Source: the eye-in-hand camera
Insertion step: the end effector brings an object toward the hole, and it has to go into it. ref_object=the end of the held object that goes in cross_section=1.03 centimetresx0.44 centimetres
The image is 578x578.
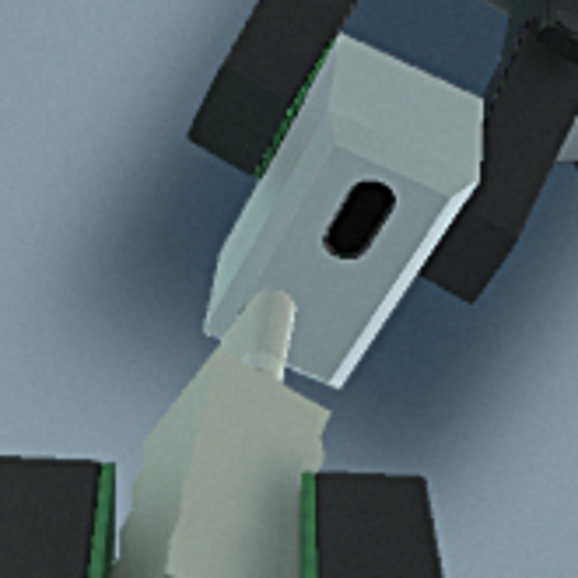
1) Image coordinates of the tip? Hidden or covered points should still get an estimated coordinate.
x=257, y=325
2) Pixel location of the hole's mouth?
x=358, y=220
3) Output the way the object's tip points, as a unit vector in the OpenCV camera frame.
[0.16, -0.70, 0.70]
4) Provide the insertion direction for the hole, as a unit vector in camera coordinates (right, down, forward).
[0.15, -0.72, 0.68]
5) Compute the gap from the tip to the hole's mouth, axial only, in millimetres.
29.2 mm
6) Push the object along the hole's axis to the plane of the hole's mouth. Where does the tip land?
x=287, y=160
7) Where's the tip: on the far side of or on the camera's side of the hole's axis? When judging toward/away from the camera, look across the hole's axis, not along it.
Camera's side
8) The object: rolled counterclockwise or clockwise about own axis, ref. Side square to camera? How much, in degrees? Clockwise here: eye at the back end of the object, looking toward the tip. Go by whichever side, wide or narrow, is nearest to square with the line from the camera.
Clockwise, 21.6 degrees
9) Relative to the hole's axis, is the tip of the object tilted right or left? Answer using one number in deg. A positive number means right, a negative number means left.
1.2
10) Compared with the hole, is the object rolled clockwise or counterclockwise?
Clockwise
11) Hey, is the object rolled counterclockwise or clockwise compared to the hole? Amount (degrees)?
Clockwise, 6.9 degrees
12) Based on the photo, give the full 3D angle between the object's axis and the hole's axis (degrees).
2.1 degrees
